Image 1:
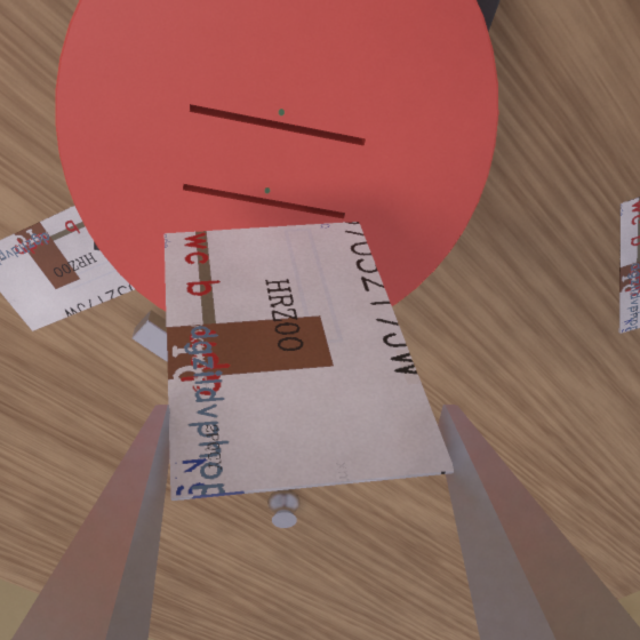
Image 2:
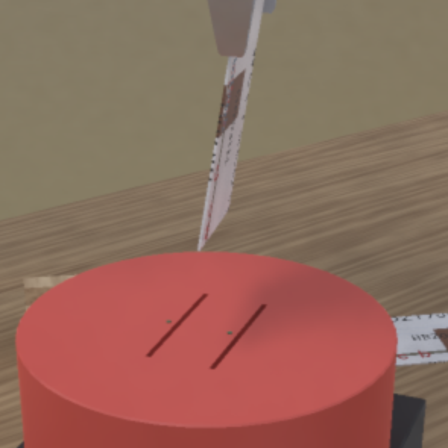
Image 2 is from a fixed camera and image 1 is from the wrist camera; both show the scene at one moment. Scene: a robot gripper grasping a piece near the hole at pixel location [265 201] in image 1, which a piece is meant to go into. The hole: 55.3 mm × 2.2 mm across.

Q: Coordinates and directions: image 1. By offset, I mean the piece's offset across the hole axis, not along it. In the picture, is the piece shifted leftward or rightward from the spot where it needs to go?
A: It's shifted leftward.
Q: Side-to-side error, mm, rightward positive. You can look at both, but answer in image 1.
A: -1 mm
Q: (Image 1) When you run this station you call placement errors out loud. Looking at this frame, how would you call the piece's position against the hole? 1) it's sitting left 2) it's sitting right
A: 1
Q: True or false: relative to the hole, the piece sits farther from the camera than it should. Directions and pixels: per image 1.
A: False
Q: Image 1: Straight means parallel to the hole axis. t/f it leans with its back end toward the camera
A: false
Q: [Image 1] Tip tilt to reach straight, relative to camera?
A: 8° away from the camera.
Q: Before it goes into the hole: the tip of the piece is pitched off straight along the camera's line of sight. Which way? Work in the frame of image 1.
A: Toward the lens
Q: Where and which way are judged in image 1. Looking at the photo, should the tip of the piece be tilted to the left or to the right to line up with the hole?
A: To the right.
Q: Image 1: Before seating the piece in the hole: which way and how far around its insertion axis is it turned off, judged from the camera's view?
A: counterclockwise 10°
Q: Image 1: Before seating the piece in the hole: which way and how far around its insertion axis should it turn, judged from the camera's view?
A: clockwise 10°
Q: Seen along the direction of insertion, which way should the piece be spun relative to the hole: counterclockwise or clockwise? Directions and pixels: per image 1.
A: It should be spun clockwise.
